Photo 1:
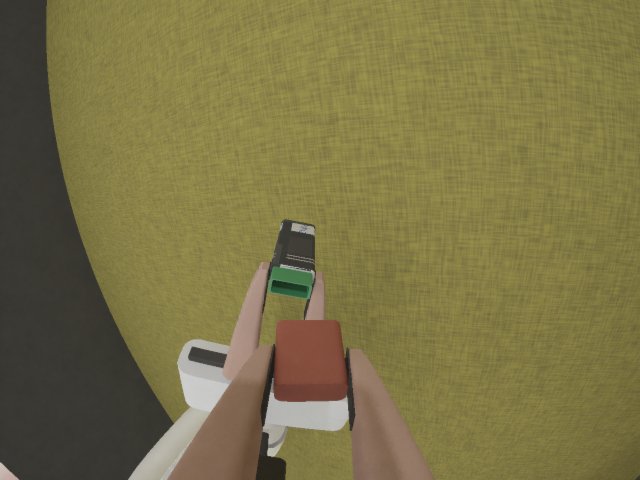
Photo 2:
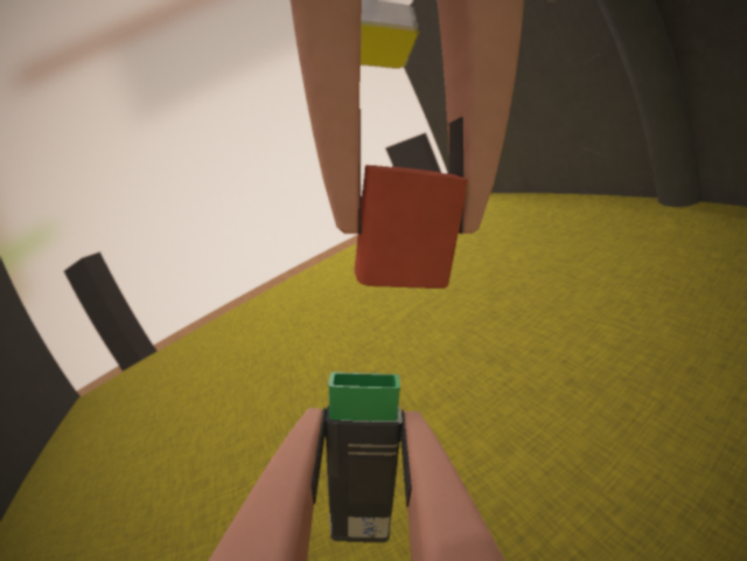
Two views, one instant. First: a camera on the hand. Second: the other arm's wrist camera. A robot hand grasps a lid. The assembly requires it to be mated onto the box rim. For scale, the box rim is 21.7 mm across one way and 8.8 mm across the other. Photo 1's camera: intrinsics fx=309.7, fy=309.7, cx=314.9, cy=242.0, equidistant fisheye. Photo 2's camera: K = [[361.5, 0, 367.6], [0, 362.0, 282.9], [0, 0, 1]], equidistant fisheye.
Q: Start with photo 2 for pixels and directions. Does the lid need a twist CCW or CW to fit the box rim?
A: It needs a 9° twist CW.

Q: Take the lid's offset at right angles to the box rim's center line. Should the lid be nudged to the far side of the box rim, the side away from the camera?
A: No

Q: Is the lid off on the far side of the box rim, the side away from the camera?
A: Yes

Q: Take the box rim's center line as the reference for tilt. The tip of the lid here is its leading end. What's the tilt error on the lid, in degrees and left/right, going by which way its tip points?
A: 5° left

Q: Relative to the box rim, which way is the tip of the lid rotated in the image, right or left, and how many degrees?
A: Left, 5 degrees

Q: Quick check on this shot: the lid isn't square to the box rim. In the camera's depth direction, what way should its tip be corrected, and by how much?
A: Toward the camera, 8°

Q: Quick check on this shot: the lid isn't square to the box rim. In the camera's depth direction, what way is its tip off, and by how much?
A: Away from the camera, 8°

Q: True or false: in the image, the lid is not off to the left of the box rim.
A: True
